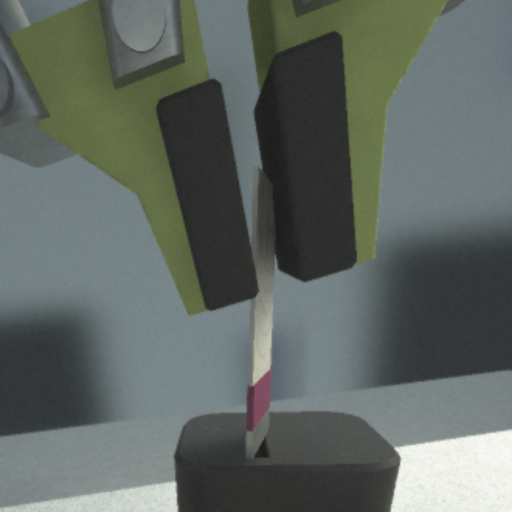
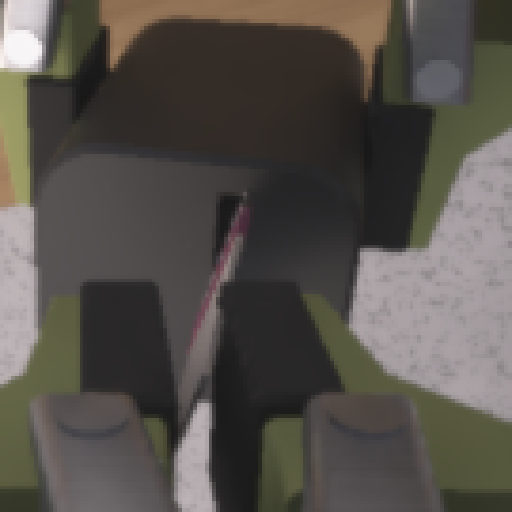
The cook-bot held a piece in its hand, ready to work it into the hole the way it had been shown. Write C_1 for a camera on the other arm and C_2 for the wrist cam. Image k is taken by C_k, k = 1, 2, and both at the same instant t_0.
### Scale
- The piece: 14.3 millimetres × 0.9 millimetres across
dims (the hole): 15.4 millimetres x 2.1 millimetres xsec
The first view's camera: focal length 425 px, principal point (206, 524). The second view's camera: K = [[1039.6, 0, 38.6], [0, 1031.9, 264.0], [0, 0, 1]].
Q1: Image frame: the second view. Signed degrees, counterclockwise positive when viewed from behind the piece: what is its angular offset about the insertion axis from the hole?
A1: -14.4
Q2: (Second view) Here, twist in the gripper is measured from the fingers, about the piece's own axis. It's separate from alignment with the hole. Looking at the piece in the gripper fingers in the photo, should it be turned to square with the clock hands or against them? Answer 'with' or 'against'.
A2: against
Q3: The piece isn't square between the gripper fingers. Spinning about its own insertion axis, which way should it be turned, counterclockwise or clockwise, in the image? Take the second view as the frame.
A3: counterclockwise
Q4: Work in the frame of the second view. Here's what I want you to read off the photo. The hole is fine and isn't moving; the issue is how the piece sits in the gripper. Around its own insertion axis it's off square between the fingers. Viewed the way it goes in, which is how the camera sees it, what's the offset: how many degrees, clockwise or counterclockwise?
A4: 15.0 degrees clockwise
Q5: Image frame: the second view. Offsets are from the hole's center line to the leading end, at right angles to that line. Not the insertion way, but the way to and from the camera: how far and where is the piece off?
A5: 2 mm too close to the camera
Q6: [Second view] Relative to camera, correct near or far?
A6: Far
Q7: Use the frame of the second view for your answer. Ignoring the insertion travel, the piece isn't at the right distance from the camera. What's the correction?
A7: Move it farther from the camera.
